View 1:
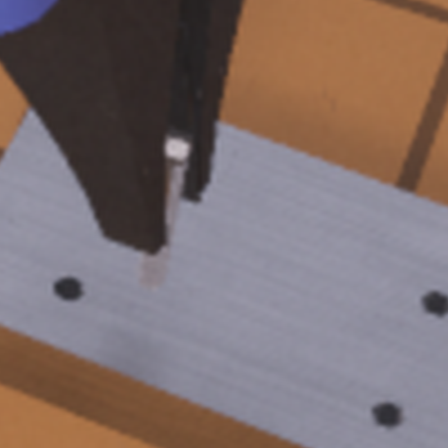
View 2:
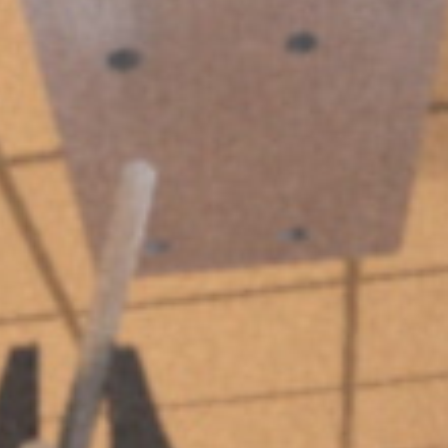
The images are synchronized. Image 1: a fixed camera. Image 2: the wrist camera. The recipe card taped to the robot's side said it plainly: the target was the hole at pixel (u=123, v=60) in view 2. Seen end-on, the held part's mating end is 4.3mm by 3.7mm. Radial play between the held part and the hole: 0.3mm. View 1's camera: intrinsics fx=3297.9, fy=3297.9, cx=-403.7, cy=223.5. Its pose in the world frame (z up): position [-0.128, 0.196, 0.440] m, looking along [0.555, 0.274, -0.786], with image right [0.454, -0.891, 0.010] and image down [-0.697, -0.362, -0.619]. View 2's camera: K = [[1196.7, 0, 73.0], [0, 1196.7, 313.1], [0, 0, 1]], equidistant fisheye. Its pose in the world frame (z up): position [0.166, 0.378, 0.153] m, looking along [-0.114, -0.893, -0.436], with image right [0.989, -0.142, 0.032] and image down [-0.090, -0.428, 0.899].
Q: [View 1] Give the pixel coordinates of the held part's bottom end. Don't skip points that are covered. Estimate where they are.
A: [150, 277]

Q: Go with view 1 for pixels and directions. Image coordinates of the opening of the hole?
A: [68, 288]

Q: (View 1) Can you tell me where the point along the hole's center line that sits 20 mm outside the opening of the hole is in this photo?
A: [86, 201]

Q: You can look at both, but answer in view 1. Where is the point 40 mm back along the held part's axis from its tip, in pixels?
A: [170, 156]

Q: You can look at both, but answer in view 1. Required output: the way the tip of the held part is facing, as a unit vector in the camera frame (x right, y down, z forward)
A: [0.09, 0.41, 0.91]

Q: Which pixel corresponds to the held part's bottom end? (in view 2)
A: [140, 168]

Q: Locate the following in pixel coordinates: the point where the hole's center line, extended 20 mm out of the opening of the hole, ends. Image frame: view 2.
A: [132, 200]

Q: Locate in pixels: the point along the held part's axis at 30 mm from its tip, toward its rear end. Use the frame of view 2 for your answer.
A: [87, 389]

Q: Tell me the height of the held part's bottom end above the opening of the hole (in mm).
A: 9 mm

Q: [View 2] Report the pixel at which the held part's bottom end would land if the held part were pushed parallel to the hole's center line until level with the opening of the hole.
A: [136, 111]

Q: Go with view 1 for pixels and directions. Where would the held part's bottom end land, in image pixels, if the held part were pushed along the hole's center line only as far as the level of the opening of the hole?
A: [142, 314]

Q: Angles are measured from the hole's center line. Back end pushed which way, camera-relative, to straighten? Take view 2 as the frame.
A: Toward the camera.

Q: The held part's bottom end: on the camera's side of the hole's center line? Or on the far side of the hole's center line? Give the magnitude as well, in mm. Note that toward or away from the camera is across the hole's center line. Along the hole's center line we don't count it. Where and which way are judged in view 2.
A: Far side, 11 mm

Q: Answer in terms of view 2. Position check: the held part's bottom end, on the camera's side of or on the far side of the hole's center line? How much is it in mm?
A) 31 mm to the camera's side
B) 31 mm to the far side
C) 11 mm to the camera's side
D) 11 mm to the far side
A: D

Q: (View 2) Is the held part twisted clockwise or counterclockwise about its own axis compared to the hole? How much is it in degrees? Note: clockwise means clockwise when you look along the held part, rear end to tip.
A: Can't tell exactly from this view: somewhere between 28° clockwise and 7° counterclockwise. I'd look again from closer, or from another side.
